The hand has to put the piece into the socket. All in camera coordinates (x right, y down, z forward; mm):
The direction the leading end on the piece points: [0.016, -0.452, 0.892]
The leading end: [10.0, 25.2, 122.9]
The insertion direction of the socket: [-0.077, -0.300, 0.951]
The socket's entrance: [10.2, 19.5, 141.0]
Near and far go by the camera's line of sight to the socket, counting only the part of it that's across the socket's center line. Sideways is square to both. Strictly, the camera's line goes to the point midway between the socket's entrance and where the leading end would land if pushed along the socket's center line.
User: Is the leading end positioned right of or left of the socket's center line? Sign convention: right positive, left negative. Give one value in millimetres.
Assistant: -1.7
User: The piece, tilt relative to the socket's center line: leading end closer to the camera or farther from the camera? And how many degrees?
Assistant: Closer, 7°
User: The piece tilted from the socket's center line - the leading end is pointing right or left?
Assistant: Right
